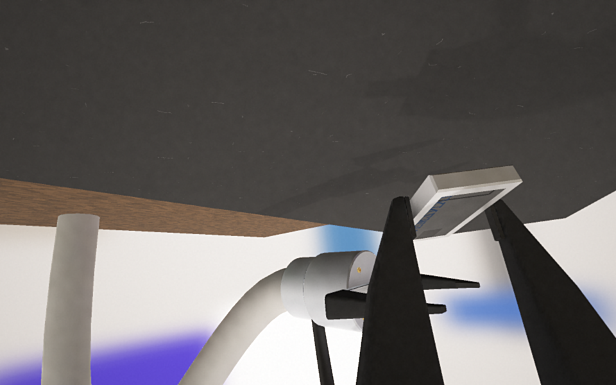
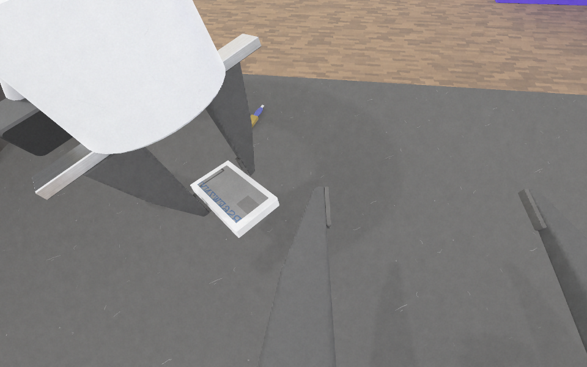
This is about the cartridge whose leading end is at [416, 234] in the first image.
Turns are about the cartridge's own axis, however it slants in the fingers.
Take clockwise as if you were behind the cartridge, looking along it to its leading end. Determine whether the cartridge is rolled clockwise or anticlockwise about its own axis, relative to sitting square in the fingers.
anticlockwise

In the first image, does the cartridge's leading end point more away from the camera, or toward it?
away

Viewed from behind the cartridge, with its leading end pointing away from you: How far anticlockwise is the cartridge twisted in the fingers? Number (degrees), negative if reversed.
9

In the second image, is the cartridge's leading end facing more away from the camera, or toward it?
toward

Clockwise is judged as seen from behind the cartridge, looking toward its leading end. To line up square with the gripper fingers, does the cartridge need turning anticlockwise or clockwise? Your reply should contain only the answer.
clockwise
